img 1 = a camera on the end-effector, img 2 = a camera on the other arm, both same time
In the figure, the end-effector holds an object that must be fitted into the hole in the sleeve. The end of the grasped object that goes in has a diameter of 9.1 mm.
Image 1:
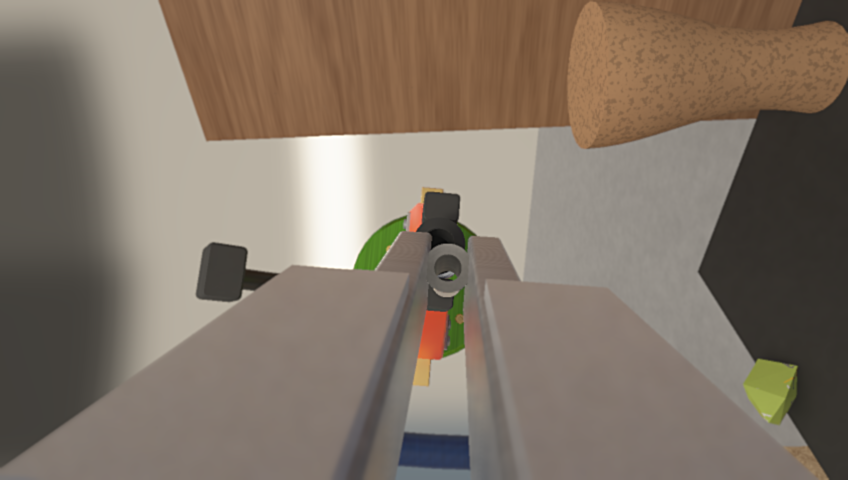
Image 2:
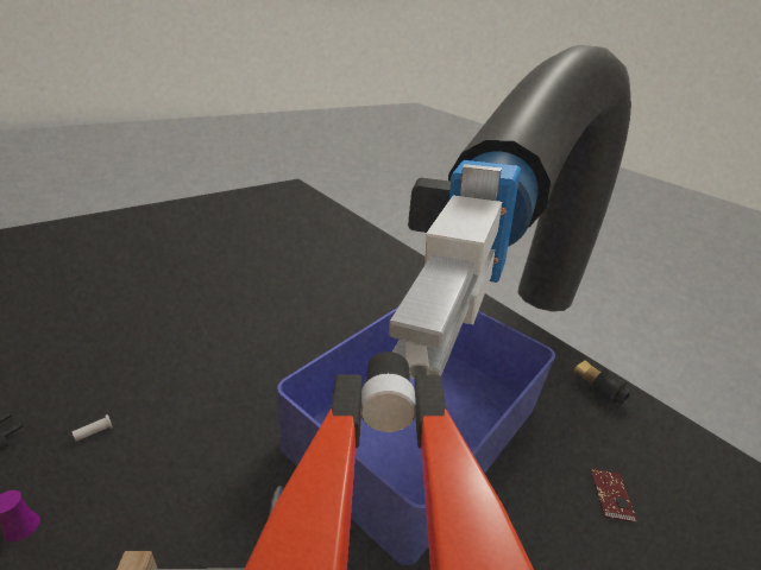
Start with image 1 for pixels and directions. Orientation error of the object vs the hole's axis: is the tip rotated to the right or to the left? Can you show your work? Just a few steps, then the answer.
Tip at (446, 282)
20 mm back along its center line: (447, 272)
If it were straight, that would be at (453, 273)
The difference has a component of 5.6 px to the left
At about 3.79 px/mm, that's 5.6 / 3.79 = 1.5 mm
Its back end leans asin(1.5 / 20) = 4° that way, so its tip points to the right
=> Right
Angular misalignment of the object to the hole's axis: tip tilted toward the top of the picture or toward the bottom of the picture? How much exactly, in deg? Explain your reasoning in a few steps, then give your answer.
Tip at (446, 282)
20 mm back along its center line: (447, 272)
If it were straight, that would be at (453, 273)
The difference has a component of 1.6 px toward the top of the picture
At about 3.78 px/mm, that's 1.6 / 3.78 = 0.4 mm
Its back end leans asin(0.4 / 20) = 1° that way, so its tip points toward the bottom of the picture
=> Down, 1°
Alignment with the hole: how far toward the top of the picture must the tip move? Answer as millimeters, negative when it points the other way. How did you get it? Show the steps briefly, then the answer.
Tip at (446, 282), hole at (439, 243)
Gap along the axis ≈ 1.6 mm
Pushed straight in, it lands at (446, 282)
Its miss has a component of 39.5 px toward the bottom of the picture
Scale that way ≈ 3.23 px/mm
Offset = 39.5 / 3.23 = 12.2 mm
=> 12.2
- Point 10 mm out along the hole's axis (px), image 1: (441, 236)
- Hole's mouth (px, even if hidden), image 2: (388, 368)
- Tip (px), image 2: (418, 371)
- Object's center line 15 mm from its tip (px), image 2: (415, 346)
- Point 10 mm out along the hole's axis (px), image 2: (388, 352)
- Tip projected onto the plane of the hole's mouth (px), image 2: (418, 374)
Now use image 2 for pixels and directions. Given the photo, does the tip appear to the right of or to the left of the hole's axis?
Right
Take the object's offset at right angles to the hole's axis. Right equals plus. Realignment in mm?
-11.9 mm
